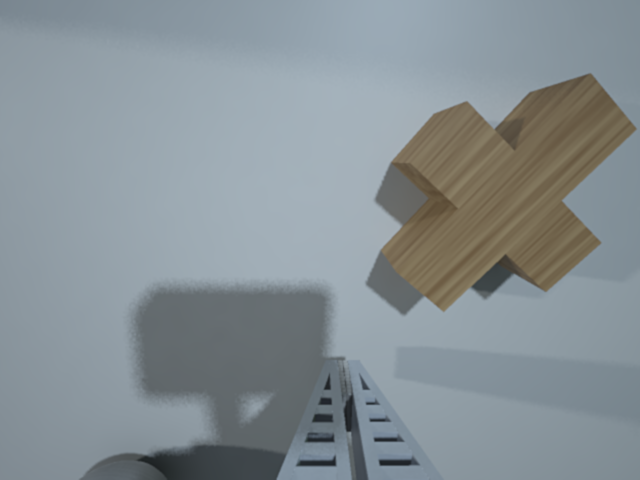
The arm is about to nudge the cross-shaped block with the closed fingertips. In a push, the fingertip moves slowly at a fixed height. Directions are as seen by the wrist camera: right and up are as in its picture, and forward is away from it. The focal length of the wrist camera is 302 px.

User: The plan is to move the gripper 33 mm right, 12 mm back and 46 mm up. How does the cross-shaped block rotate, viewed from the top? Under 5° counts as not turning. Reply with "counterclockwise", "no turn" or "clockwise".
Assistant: no turn

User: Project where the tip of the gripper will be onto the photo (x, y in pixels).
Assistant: (443, 255)
